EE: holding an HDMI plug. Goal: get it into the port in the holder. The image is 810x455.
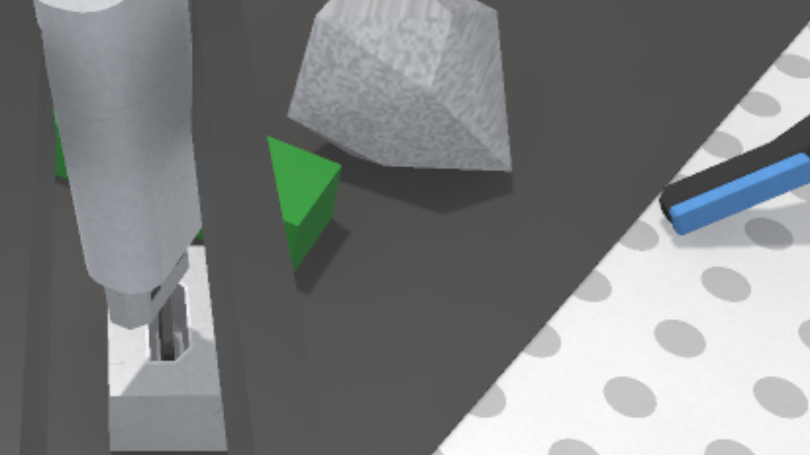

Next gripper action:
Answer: Tilt the HDMI plug's rear end 7° right, pivoting on its lower end. Turn it 32° counterclockwise, as seen from its rear end. Shift the HDMI plug 0.2 cm right and 0.5 cm farther from the camera. Then guide it straight in.
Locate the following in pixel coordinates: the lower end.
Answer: (155, 290)
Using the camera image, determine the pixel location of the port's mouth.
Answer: (167, 317)
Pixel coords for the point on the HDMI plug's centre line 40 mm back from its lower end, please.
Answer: (118, 35)
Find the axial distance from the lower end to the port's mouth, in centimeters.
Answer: 1.1 cm
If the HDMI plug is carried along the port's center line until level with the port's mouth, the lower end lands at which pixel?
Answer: (152, 344)
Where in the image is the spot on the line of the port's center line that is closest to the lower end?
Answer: (170, 262)
